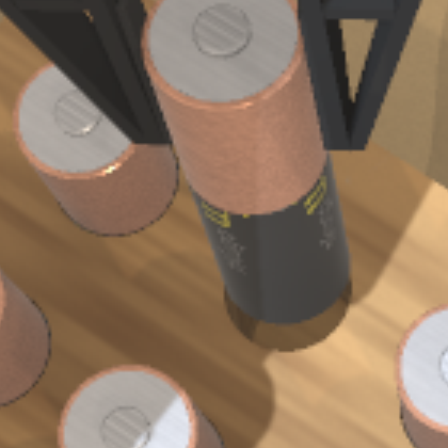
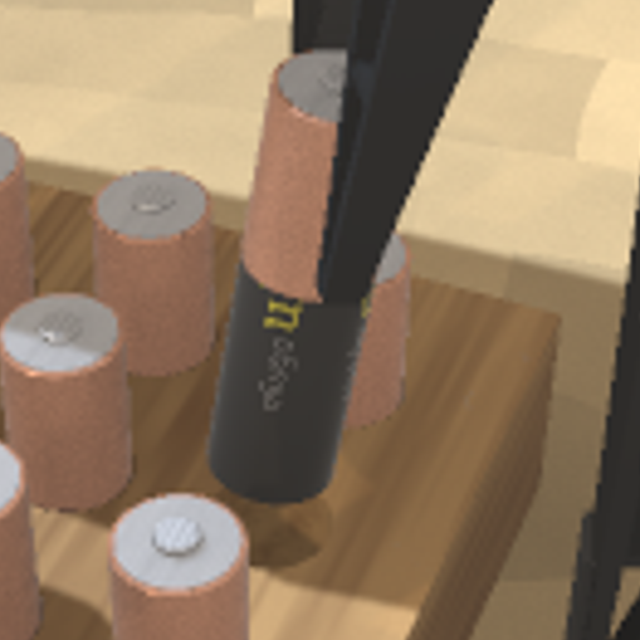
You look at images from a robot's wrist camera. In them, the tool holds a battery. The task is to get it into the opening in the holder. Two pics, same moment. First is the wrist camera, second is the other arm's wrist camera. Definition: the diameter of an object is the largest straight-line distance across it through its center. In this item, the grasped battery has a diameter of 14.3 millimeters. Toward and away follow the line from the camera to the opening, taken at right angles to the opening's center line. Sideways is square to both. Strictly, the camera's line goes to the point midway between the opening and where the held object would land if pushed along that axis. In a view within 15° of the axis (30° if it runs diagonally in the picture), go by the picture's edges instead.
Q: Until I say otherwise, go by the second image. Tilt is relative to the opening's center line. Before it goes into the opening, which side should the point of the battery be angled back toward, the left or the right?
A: It should be angled back toward the right.
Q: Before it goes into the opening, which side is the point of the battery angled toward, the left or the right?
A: It's angled toward the left.
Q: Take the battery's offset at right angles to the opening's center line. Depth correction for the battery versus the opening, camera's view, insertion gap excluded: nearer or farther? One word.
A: farther
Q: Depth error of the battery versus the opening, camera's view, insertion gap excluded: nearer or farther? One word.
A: nearer
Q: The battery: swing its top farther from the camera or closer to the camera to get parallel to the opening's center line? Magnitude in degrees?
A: closer, 3°
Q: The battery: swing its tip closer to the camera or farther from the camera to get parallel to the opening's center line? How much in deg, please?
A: farther, 3°
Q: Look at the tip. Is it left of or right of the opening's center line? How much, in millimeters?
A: 0 mm
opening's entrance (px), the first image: (287, 289)
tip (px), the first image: (286, 266)
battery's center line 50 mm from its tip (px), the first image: (223, 35)
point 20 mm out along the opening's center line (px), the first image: (269, 242)
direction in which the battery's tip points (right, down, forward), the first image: [-0.02, 0.39, 0.92]
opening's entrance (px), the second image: (268, 521)
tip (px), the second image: (270, 463)
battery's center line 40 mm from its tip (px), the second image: (327, 169)
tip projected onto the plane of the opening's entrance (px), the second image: (269, 527)
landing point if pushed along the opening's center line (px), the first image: (295, 289)
